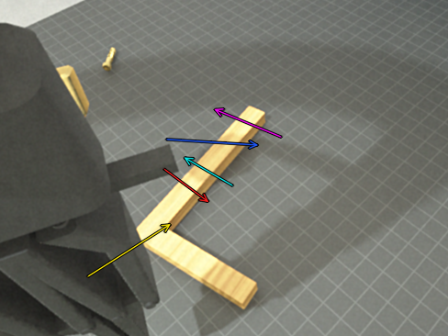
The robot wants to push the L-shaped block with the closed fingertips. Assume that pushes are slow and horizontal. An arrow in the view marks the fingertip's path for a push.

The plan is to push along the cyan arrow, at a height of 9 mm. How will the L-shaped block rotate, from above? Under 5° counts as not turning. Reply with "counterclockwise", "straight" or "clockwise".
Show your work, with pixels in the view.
The push goes from (232, 185) to (185, 158).
In the view, it goes mostly left.
The center of mass is at (205, 201).
The push's line passes above the center of mass.
Pushing left, above the center of mass, turns it counterclockwise.
Answer: counterclockwise
